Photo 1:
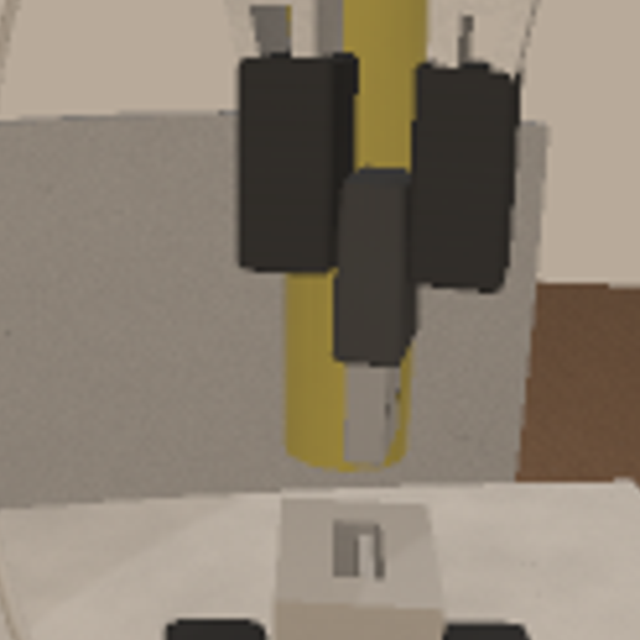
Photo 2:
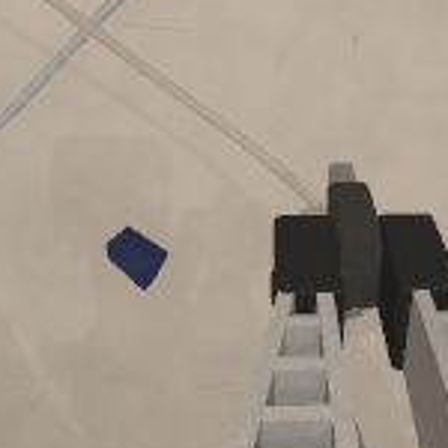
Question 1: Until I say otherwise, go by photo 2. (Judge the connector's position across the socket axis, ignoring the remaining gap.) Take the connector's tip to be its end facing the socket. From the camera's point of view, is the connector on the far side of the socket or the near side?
The near side

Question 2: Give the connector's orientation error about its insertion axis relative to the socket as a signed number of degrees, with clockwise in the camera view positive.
11.4°
